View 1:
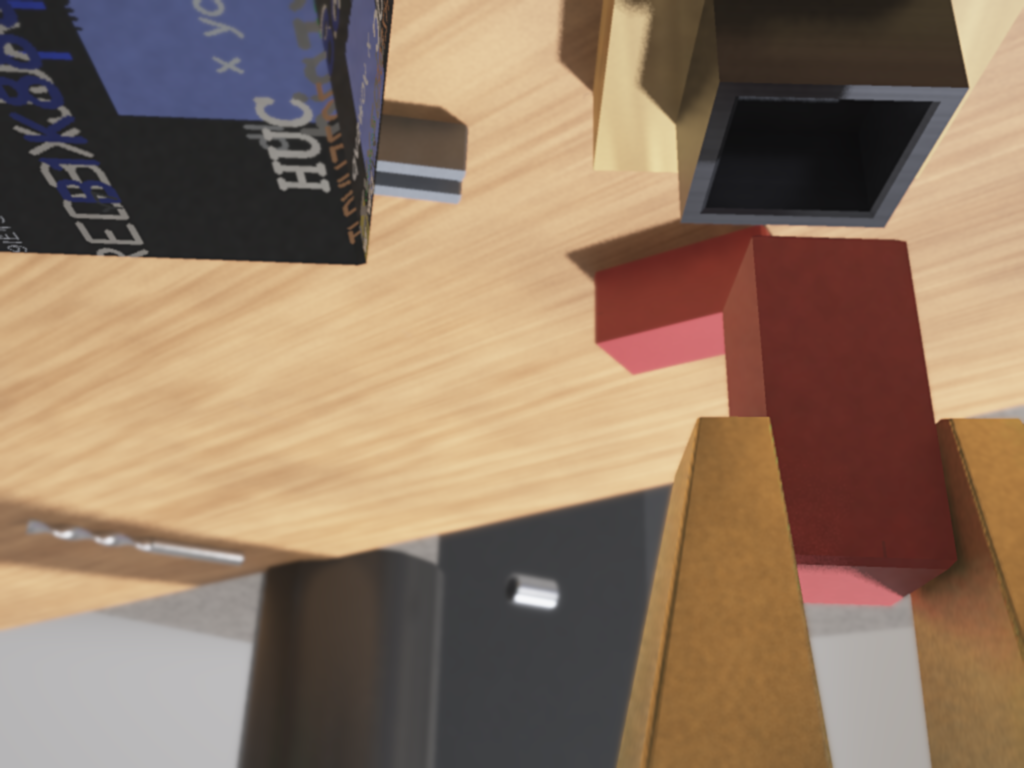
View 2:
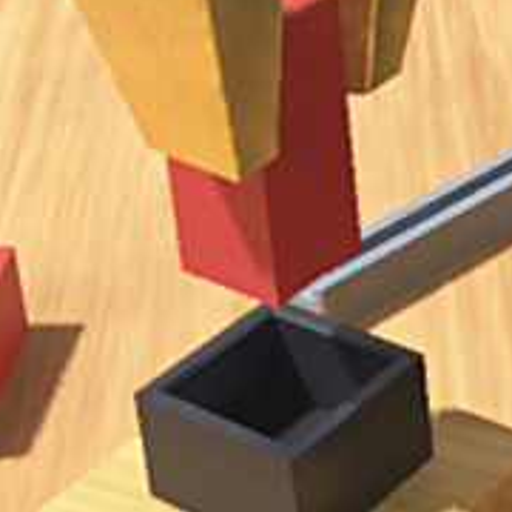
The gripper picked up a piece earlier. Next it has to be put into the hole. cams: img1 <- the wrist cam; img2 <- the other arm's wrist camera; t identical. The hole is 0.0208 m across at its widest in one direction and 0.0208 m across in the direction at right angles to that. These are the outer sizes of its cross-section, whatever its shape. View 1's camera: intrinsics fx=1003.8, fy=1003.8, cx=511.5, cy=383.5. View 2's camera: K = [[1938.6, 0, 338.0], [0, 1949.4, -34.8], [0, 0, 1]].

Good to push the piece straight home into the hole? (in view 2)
Yes. It's lined up and straight, so guide it straight in.

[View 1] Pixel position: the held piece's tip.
(807, 273)

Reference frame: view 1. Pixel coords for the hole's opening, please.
(810, 162)

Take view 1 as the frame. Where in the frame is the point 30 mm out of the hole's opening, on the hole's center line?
(837, 396)

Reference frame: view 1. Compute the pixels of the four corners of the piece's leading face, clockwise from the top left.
(756, 235), (896, 239), (853, 308), (728, 304)

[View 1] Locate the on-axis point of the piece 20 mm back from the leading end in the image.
(825, 441)

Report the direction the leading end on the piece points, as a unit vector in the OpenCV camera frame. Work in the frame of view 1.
[0.03, -0.90, 0.42]

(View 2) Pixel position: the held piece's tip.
(272, 264)

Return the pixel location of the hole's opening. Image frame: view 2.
(279, 373)

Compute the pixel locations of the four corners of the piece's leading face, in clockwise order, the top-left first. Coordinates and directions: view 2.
(189, 274), (267, 222), (355, 253), (278, 308)

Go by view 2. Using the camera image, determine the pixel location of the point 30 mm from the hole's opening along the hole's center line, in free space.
(253, 162)

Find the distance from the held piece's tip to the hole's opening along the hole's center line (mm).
14.9

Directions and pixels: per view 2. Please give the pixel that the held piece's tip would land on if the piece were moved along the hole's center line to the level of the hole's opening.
(285, 366)

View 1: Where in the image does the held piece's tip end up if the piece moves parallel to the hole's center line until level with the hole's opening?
(795, 164)

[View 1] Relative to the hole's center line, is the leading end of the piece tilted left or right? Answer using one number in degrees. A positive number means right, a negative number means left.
0
